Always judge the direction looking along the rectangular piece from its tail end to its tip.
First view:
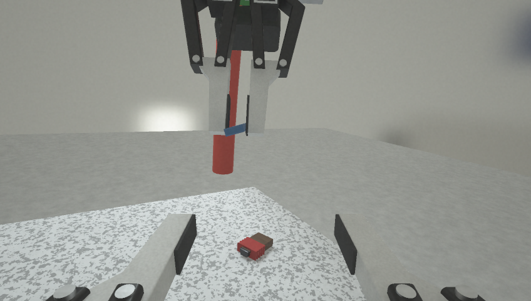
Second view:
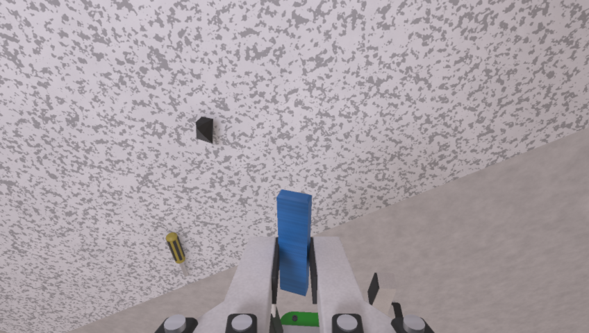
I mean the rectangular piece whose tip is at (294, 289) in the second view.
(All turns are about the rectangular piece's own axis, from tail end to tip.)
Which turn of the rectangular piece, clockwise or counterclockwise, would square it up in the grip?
counterclockwise
